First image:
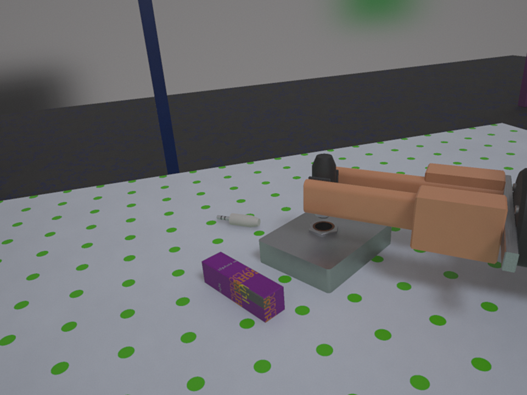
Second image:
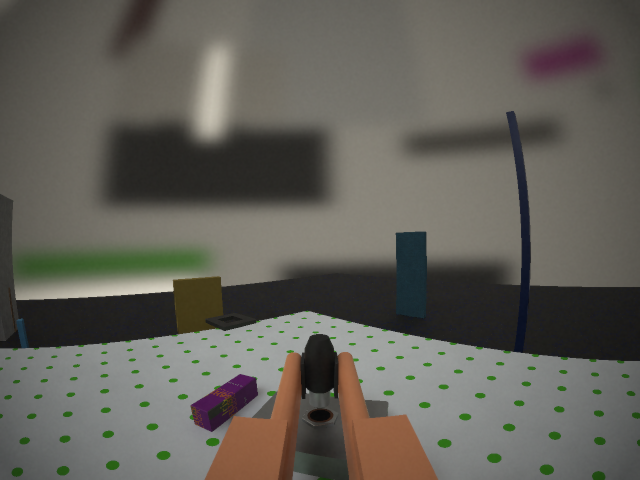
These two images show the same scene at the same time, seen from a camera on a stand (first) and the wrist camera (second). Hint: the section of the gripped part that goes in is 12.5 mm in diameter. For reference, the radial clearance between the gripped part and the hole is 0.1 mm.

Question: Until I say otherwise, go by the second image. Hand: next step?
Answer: It's lined up and straight, so push it straight in.
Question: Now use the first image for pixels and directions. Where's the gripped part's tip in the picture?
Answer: (323, 216)
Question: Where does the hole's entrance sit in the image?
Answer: (323, 226)
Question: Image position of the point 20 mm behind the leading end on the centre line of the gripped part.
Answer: (323, 190)
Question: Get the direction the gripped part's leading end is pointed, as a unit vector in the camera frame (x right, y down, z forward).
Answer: [0.04, 0.91, 0.40]
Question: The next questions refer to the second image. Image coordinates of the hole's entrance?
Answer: (320, 415)
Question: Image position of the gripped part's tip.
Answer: (319, 404)
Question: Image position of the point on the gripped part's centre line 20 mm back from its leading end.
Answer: (319, 377)
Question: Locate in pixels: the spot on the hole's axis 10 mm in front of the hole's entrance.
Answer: (319, 402)
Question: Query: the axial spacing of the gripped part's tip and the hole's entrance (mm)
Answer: 8
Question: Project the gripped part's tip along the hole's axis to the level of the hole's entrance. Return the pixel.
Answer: (320, 415)
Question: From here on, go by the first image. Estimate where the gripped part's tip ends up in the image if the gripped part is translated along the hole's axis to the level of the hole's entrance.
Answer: (323, 226)
